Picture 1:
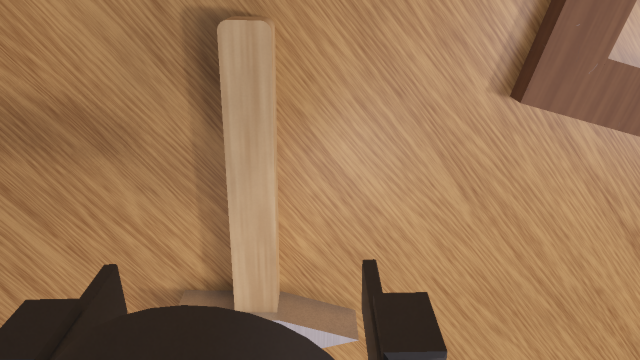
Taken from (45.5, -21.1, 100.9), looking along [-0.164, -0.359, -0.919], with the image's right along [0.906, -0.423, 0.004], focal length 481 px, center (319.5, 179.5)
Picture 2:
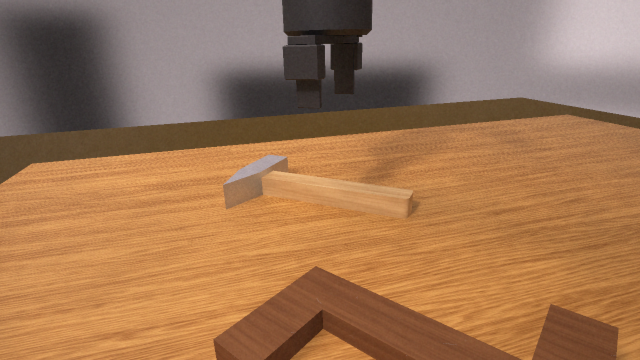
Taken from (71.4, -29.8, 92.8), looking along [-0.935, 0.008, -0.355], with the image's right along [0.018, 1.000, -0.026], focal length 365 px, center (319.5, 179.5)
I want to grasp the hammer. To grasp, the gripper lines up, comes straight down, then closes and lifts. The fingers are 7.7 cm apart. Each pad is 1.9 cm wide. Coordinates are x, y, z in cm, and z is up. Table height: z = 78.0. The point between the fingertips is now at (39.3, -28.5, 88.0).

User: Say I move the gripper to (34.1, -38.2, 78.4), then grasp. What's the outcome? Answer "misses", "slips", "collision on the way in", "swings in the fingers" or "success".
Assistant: collision on the way in

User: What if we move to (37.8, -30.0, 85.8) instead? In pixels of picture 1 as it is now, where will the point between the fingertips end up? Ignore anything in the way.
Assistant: (235, 295)

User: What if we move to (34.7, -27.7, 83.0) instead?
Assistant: (154, 240)

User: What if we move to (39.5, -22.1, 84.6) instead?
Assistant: (169, 80)

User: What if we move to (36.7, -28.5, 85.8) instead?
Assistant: (189, 275)
